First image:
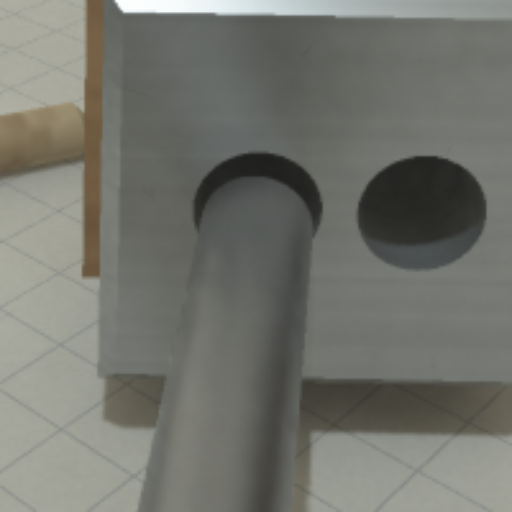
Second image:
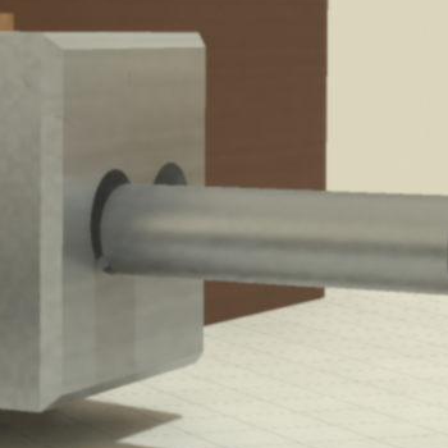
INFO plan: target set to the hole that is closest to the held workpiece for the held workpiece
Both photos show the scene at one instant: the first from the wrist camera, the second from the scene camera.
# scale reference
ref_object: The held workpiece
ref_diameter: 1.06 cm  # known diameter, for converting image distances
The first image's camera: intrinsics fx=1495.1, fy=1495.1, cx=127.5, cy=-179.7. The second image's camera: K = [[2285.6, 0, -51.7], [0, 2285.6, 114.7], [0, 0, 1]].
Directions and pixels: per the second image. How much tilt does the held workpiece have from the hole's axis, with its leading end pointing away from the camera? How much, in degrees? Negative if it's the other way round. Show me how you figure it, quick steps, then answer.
If it were straight, the held workpiece would be seen about 65° from end-on
It's seen about 56° from end-on
Its back end leans 65 - 56 = 9° nearer to the camera, so its leading end points further from the camera
Final answer: 9
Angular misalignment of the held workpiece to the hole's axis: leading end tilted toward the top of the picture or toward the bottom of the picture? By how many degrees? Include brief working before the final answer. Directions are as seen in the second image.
Leading end at (120, 228)
30 mm back along its center line: (348, 240)
If it were straight, that would be at (365, 241)
The difference has a component of 0.6 px toward the top of the picture
At about 9.12 px/mm, that's 0.6 / 9.12 = 0.1 mm
Its back end leans asin(0.1 / 30) = 0° that way
Final answer: 0°
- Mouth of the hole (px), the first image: (257, 210)
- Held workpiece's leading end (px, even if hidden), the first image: (257, 222)
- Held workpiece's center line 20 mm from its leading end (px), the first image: (239, 345)
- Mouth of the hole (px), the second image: (113, 221)
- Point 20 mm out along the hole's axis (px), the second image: (273, 230)
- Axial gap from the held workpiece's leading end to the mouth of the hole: 0.8 mm
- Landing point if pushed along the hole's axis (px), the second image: (113, 228)
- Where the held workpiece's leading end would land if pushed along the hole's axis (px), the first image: (256, 217)
